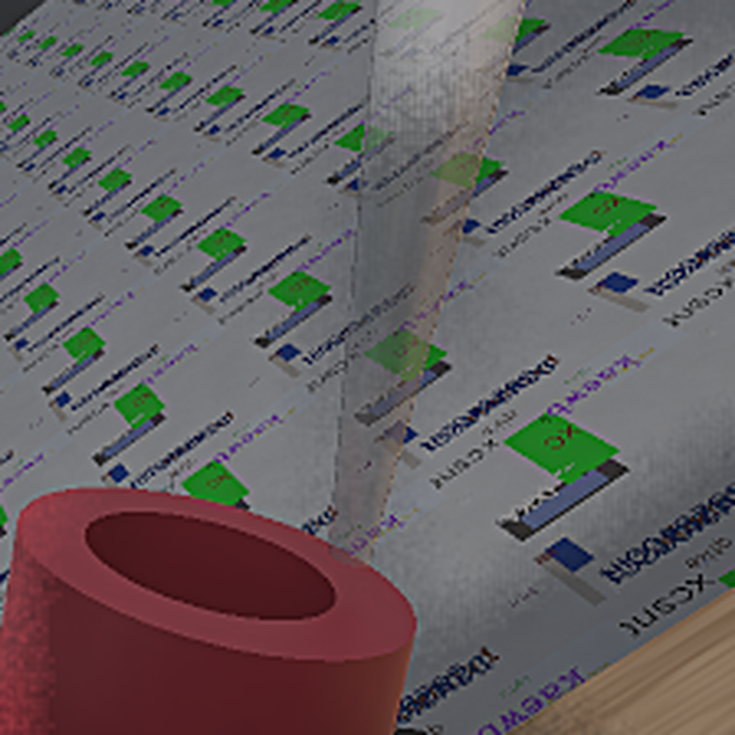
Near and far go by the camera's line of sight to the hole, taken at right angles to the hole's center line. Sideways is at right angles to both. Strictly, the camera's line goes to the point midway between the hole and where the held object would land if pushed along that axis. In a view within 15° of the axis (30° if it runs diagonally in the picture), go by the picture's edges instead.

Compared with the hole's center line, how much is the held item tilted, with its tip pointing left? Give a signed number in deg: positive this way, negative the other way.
-1

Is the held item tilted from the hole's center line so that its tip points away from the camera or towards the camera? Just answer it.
away

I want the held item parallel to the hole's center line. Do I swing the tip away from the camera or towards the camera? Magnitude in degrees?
6° towards
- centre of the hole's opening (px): [206, 561]
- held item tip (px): [349, 556]
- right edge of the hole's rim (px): [336, 598]
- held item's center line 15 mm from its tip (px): [403, 253]
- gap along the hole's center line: 1.5 mm
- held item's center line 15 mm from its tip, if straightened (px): [411, 249]
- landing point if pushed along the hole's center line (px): [343, 586]
